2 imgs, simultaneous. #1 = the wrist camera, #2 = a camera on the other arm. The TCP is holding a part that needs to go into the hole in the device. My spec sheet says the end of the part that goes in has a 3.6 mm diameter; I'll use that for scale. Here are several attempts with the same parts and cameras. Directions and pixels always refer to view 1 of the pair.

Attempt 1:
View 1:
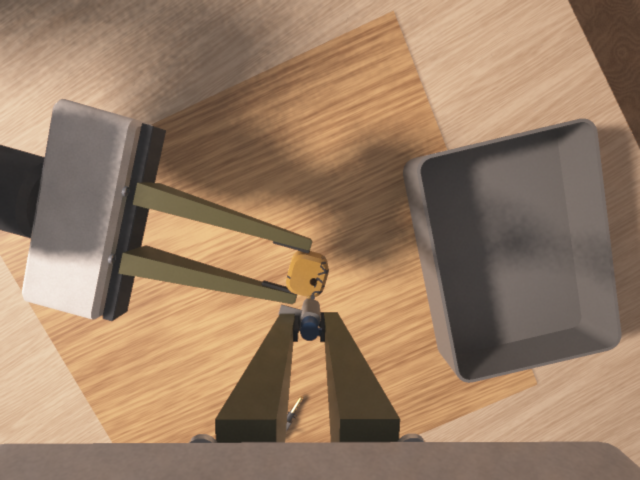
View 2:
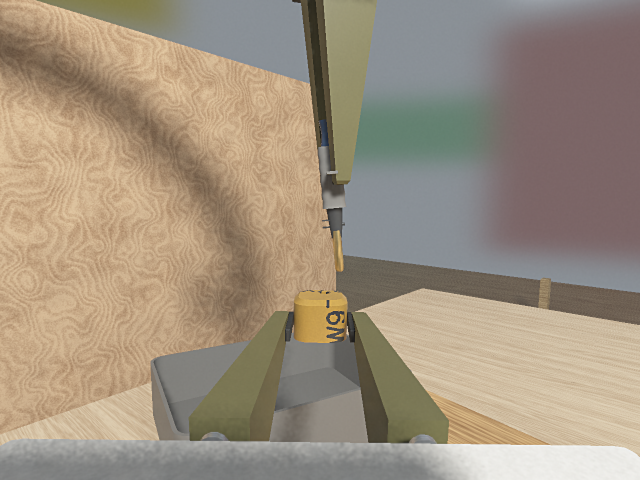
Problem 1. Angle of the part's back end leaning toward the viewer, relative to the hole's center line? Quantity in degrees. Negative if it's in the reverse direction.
6.2
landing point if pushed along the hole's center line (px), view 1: (310, 293)

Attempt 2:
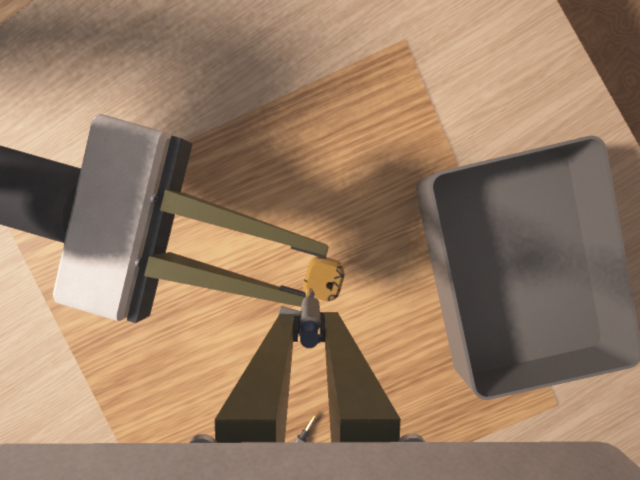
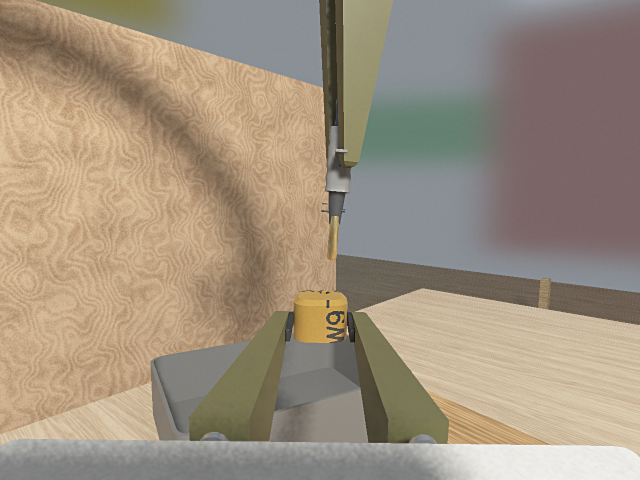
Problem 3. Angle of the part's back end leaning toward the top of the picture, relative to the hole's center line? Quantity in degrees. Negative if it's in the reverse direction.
-4.5
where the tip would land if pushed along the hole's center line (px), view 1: (310, 285)

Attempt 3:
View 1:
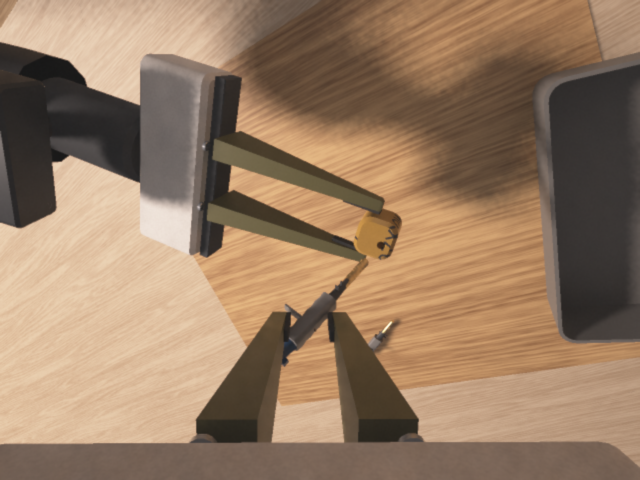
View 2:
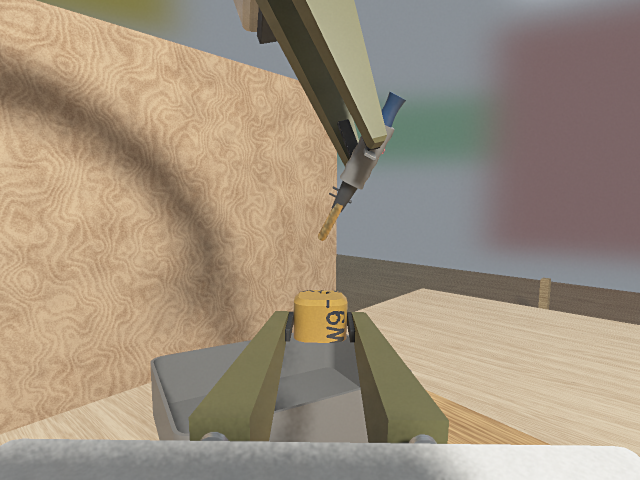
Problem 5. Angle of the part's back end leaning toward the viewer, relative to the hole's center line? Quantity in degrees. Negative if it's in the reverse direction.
-27.8
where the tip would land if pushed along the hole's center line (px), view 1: (376, 240)

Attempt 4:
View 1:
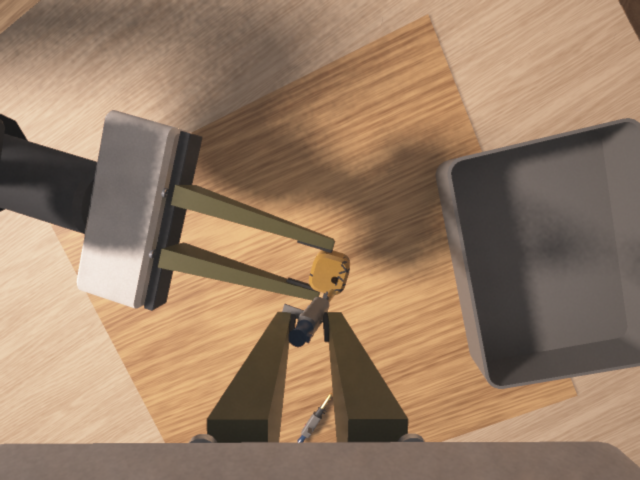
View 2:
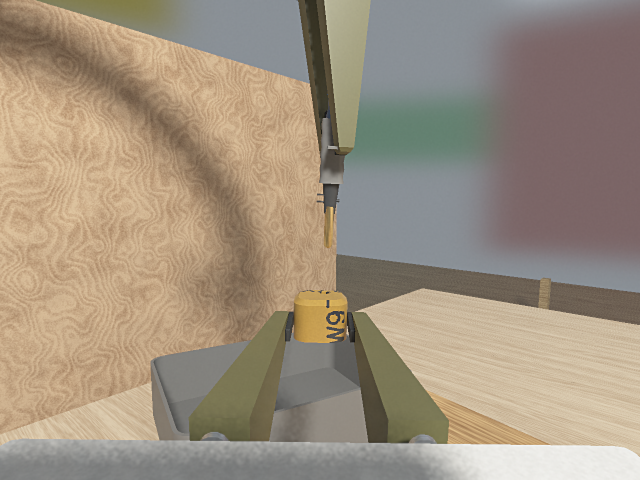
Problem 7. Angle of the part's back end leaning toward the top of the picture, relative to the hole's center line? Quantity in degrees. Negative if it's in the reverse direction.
0.3
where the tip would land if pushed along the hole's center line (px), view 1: (334, 282)

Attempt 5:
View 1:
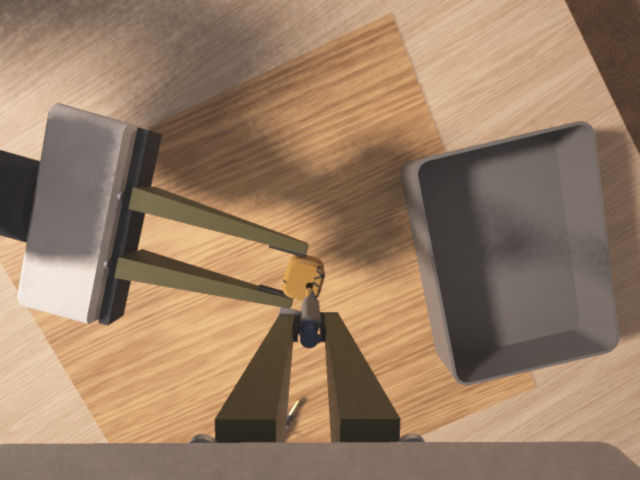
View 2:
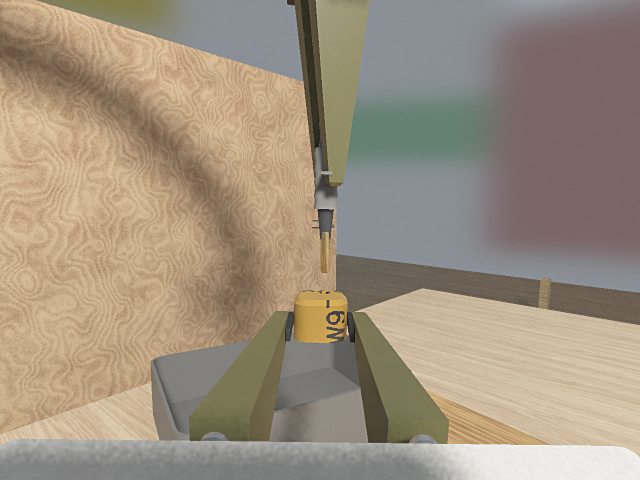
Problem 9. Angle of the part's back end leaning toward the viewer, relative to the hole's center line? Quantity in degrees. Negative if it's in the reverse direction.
0.0
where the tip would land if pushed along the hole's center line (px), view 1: (309, 286)

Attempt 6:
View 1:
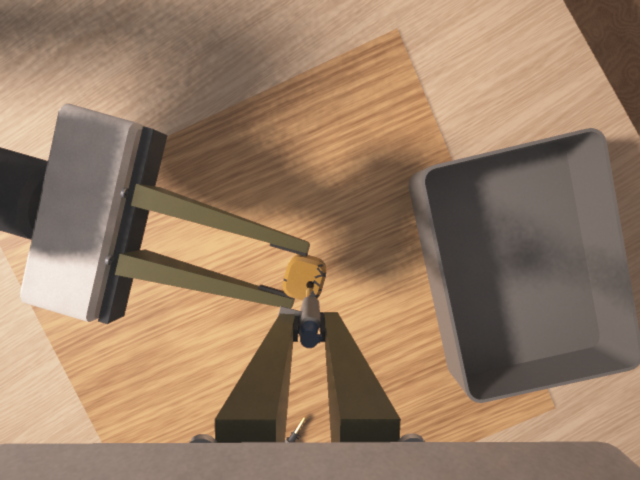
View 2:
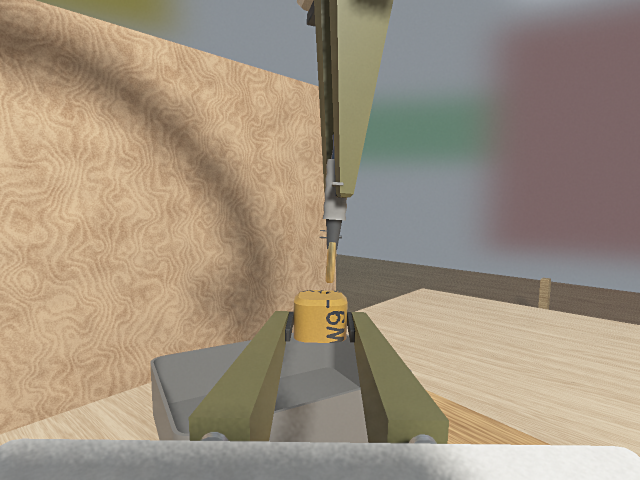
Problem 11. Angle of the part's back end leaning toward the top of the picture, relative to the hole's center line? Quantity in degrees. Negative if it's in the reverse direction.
-4.1
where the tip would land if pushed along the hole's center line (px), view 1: (310, 289)
